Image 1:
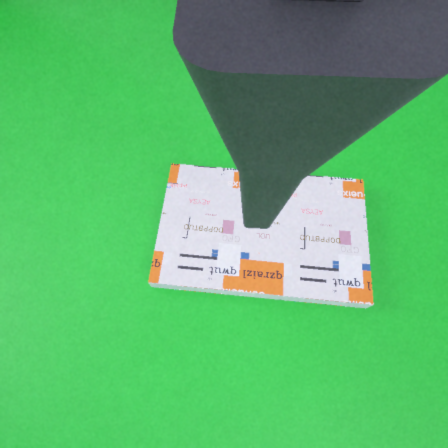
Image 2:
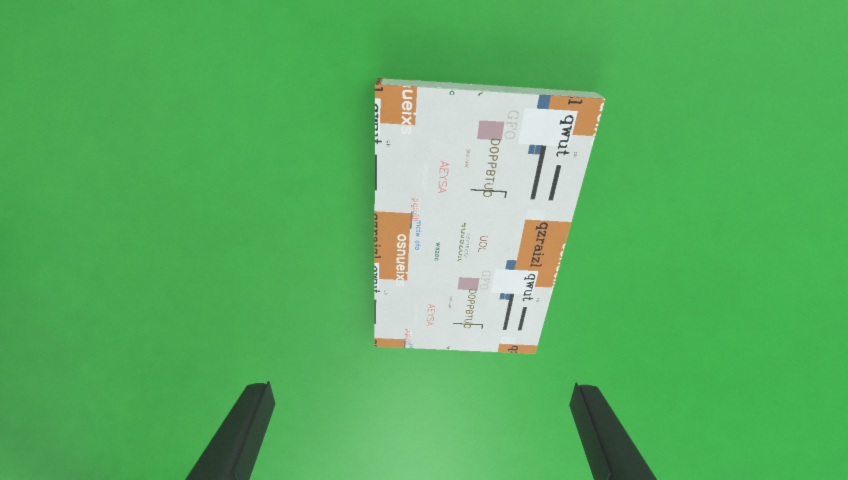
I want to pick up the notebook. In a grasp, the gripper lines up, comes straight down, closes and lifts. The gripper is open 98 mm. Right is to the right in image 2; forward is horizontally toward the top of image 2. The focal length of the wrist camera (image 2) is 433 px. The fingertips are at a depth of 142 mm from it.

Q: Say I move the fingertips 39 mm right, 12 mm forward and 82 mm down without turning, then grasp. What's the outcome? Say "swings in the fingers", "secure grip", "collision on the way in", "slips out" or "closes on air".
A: collision on the way in

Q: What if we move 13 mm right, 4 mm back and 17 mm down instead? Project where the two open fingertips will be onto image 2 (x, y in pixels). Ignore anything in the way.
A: [325, 360] and [592, 361]

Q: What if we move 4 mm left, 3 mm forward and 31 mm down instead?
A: [286, 322] and [540, 323]

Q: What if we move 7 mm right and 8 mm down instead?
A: [299, 373] and [584, 374]

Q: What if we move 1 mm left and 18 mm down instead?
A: [284, 352] and [555, 354]
